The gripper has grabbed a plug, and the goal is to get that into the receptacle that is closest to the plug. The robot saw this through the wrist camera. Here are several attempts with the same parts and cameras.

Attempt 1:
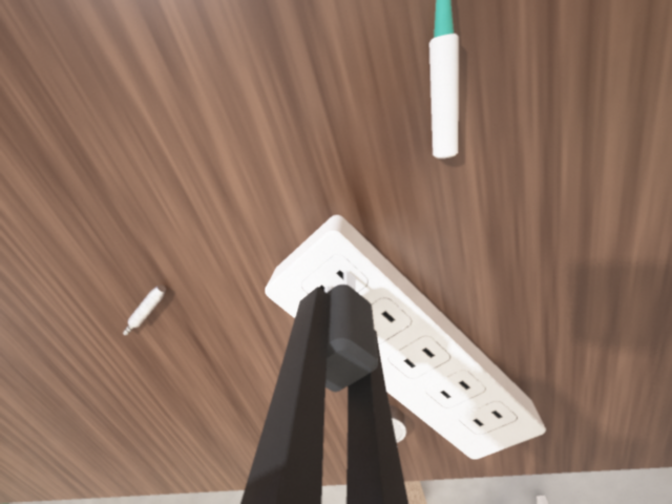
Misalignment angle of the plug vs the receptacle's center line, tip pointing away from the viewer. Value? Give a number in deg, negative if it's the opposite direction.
-3
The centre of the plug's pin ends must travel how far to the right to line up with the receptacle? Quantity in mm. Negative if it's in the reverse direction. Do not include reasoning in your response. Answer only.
-2.7
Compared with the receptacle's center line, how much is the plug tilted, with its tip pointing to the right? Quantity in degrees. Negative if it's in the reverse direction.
-5
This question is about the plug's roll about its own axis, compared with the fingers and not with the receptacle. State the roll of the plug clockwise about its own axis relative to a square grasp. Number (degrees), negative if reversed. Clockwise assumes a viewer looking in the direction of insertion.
0
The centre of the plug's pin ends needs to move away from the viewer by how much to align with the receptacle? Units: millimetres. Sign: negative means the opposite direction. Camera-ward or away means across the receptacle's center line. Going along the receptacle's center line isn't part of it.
3.0
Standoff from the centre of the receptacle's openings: 1.7 mm

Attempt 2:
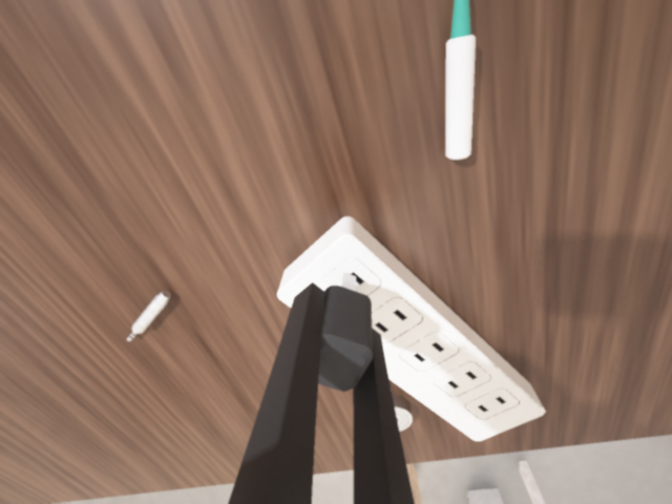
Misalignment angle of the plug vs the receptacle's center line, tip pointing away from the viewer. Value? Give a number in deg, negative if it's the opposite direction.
3
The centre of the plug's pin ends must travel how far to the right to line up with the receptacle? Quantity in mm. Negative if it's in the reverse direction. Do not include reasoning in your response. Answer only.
1.5
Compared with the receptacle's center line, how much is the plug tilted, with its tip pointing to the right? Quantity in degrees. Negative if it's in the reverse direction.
3
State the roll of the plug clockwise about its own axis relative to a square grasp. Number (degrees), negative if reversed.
-25
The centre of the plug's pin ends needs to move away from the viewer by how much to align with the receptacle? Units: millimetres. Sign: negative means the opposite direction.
1.7
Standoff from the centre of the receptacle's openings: 2.1 mm

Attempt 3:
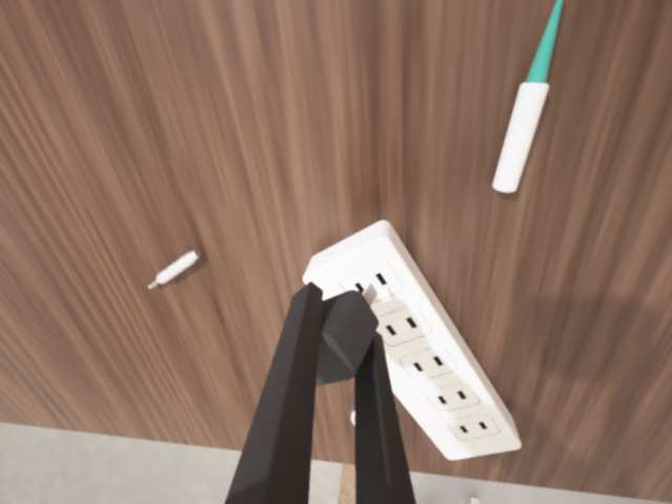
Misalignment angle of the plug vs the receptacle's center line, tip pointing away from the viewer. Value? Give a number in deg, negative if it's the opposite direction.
3
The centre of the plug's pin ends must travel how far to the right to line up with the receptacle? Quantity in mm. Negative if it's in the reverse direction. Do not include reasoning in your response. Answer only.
3.3
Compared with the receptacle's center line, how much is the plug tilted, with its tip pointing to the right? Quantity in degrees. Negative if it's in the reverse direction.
15
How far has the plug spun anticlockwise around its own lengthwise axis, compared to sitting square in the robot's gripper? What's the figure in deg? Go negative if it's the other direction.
-7
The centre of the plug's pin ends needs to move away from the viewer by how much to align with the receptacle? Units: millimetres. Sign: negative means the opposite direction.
3.7
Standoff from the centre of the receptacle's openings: 12.6 mm

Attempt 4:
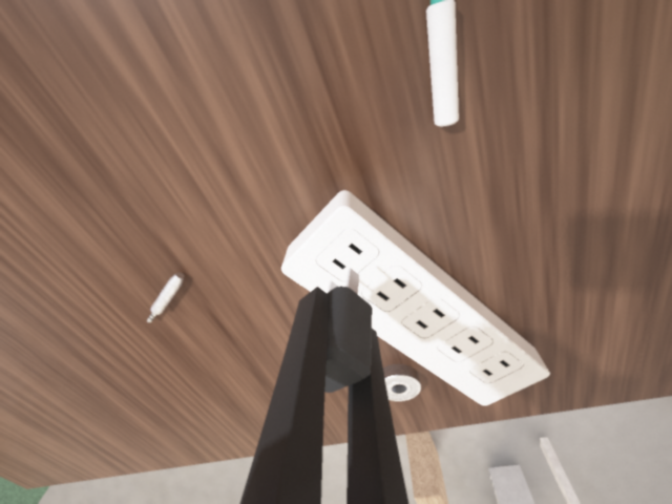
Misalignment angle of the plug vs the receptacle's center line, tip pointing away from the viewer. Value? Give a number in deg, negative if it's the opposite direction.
-5
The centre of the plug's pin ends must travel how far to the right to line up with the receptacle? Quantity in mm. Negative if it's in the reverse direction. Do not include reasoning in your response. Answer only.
1.1
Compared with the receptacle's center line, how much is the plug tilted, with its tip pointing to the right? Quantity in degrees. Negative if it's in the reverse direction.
4
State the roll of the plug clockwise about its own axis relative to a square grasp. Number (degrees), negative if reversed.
0
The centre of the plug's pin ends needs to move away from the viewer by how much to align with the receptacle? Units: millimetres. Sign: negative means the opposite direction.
-1.3
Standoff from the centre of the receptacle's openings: 16.0 mm

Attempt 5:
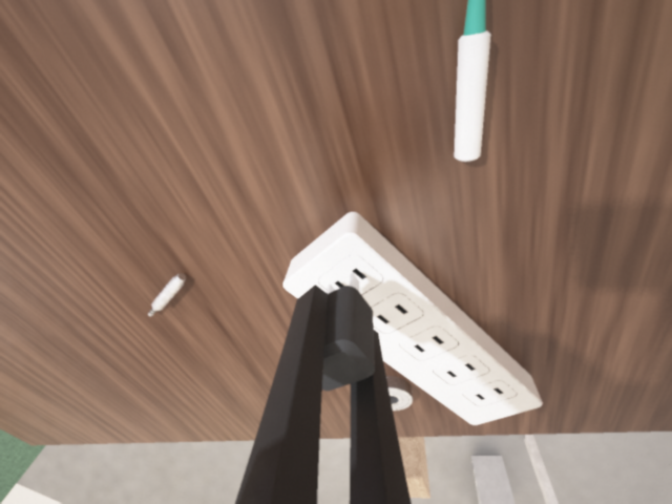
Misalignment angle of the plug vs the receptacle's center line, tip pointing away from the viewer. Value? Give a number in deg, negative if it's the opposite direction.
5
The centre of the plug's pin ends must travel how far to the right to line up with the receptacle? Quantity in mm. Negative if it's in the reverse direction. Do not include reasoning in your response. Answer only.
3.0
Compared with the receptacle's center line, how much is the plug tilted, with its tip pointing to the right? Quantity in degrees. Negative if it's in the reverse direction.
-1
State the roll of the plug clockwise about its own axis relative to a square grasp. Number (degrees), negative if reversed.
12
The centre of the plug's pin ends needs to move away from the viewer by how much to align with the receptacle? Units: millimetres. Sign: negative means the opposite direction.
4.1
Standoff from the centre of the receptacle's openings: 6.8 mm

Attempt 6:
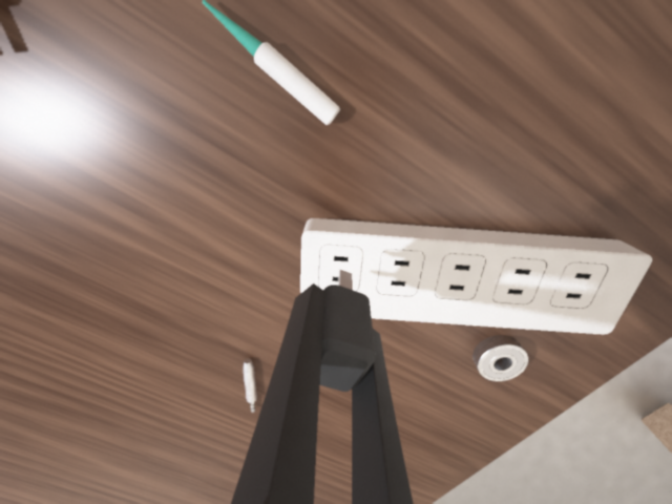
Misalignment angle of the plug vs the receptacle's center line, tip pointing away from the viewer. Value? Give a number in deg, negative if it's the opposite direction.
-6
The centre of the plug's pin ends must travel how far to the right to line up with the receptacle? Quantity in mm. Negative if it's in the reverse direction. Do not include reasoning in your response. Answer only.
-0.2
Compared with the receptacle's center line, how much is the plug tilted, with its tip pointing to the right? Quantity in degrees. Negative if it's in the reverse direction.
0
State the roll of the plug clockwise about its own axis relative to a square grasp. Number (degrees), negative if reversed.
-22
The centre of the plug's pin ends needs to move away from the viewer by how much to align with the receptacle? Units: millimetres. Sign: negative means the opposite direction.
4.3
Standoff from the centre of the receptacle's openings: 20.0 mm

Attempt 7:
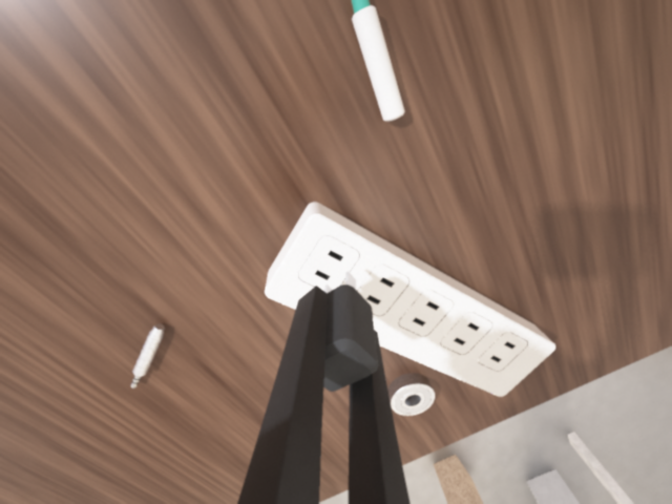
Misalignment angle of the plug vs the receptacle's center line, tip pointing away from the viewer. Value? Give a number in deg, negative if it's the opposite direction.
-5
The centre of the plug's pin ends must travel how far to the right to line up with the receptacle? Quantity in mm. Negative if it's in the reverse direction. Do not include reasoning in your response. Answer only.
-3.8
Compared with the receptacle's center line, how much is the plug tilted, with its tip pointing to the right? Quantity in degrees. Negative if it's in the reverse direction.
9
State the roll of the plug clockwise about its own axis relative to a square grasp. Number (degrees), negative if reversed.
7
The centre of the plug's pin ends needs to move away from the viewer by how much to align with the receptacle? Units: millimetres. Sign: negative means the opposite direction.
-3.9
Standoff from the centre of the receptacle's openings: 10.9 mm

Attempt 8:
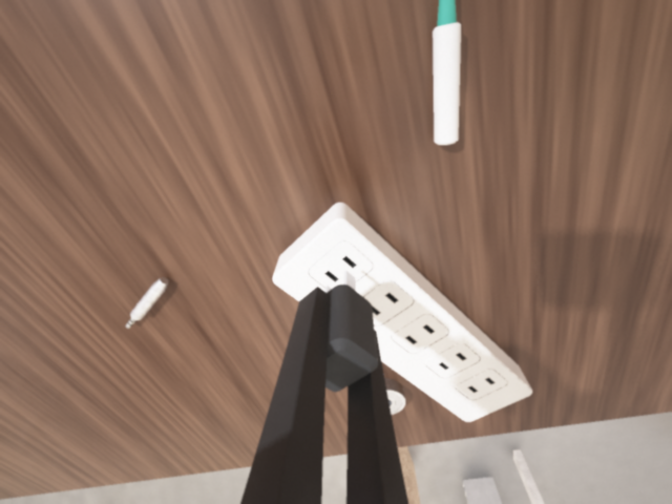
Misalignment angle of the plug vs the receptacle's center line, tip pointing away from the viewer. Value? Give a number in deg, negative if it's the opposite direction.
0
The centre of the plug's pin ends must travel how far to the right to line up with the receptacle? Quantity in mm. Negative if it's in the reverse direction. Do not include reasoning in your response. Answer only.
0.0
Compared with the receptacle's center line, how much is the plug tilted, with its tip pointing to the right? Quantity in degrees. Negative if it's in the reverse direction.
0
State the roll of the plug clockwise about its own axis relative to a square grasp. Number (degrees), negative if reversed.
0
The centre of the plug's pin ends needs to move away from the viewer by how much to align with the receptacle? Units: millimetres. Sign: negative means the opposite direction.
0.0
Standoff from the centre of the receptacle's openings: 10.3 mm
